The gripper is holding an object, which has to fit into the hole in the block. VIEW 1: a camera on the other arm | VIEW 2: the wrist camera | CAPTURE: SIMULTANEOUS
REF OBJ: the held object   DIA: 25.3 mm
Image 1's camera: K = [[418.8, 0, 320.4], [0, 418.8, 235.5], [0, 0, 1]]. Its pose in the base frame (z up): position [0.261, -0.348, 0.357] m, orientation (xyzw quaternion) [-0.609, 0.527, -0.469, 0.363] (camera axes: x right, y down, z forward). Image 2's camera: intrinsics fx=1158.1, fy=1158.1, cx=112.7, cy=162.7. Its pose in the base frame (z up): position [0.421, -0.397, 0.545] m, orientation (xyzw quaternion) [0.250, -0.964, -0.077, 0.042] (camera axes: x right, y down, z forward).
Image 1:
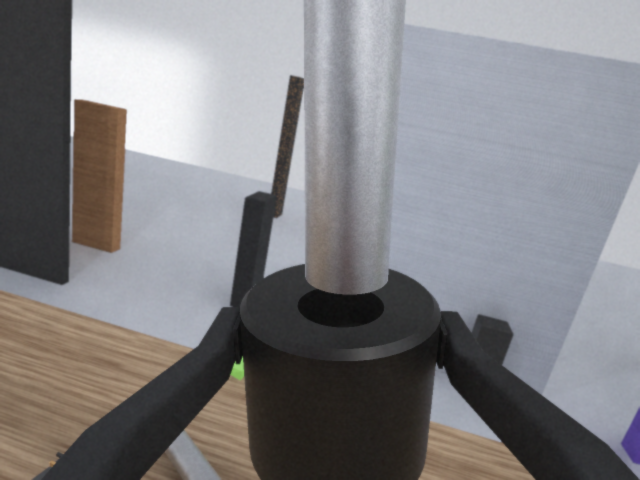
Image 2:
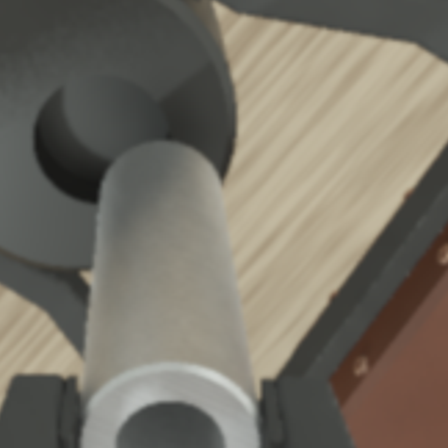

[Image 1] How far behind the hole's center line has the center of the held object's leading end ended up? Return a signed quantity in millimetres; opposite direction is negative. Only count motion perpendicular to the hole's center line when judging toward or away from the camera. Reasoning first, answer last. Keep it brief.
Image 1: leading end at [346, 275], hole at [340, 304]
Image 2: leading end at [161, 198], hole at [101, 141]
Let g be the gap along the axis, d the offset away from image 1's camera, and s the offset to the right in image 1
s ≈ 1.7 mm
In image 1 it looks 8.8 mm out along the axis: 0.88 g + 0.47 d = 8.8
In image 2 it looks 14.0 mm across the axis (right is positive): -0.9 d + 0.43 s = 14.0
Solving: g = 17.9 mm, d = -14.7 mm
Answer: -14.7
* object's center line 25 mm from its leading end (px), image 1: [348, 196]
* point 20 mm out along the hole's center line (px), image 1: [341, 251]
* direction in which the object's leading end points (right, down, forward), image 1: [-0.01, 0.95, 0.32]
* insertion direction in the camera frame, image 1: [0.00, 0.95, 0.32]
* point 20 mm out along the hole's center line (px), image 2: [97, 172]
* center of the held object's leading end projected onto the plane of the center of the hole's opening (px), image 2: [160, 169]
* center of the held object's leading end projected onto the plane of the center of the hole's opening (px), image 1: [345, 326]
